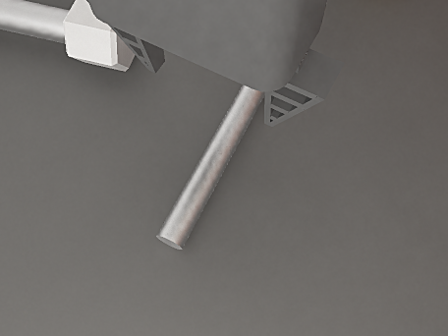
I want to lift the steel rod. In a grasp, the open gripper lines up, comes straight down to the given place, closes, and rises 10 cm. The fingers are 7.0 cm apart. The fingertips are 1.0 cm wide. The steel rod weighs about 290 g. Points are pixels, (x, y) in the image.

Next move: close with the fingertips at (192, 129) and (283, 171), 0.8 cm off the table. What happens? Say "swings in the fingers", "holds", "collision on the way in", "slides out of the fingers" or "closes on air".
holds
